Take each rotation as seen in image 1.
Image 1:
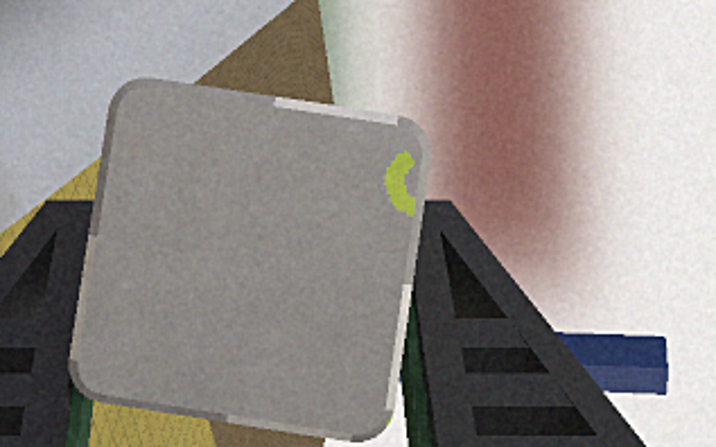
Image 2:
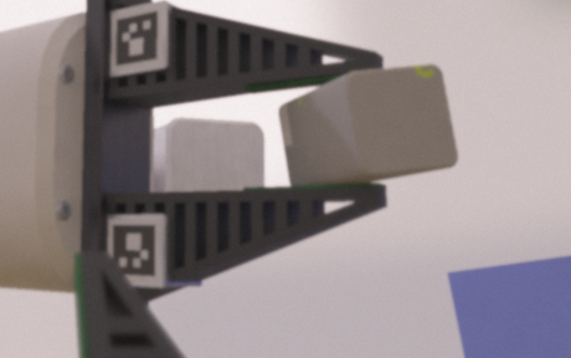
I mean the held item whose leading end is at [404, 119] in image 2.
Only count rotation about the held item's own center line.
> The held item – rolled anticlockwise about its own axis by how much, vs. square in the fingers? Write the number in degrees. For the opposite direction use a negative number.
-8.6
